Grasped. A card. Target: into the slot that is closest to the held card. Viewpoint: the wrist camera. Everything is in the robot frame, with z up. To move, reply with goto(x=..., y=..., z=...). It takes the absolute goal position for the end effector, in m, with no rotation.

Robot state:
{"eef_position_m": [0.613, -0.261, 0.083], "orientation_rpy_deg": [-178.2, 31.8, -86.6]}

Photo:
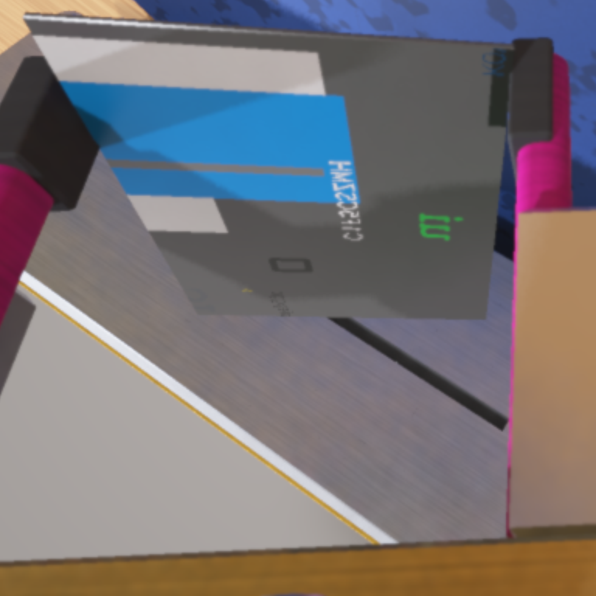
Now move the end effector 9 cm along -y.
goto(x=0.613, y=-0.351, z=0.083)
